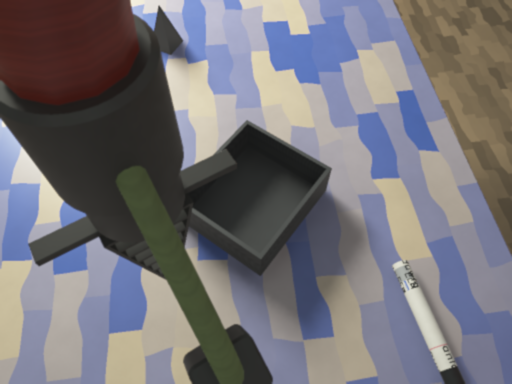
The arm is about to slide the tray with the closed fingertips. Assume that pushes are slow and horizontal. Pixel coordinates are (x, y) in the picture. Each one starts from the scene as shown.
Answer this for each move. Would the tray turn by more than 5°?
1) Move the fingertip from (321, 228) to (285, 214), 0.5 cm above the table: No
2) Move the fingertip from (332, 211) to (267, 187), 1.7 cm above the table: Yes
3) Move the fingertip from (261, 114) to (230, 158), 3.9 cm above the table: Yes
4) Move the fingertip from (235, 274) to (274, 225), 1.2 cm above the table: Yes
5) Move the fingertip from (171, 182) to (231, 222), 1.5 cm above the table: Yes
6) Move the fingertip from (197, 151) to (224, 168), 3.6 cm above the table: No
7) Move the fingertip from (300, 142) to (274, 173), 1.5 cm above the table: No
